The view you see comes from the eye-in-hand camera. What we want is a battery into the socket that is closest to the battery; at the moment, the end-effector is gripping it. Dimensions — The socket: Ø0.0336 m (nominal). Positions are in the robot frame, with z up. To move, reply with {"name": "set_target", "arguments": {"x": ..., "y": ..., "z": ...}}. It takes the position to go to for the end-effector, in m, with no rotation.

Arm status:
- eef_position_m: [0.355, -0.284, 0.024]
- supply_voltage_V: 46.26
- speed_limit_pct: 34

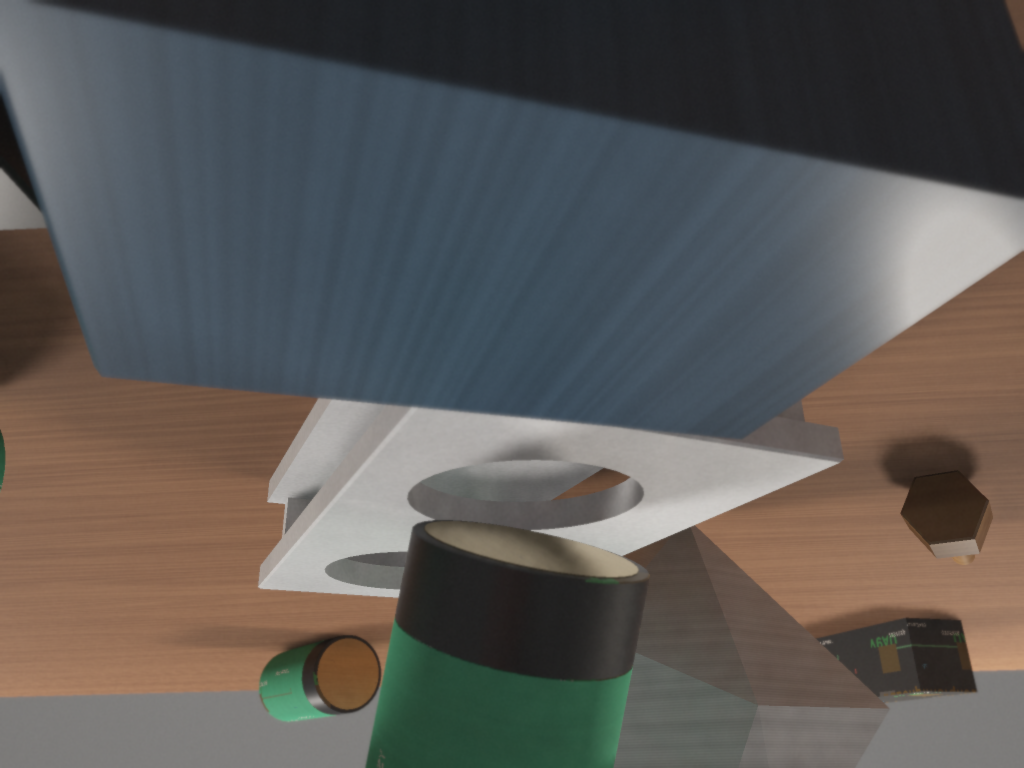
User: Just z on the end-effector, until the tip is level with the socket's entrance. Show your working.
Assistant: Now at [0.355, -0.284, 0.024]
Move by [0.000, 0.000, -0.007]
x: 0.355 + 0.000 = 0.355
y: -0.284 + 0.000 = -0.284
z: 0.024 - 0.007 = 0.017
Answer: {"name": "set_target", "arguments": {"x": 0.355, "y": -0.284, "z": 0.017}}
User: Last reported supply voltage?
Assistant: 46.26 V
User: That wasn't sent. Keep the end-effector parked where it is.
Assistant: {"name": "set_target", "arguments": {"x": 0.355, "y": -0.284, "z": 0.024}}
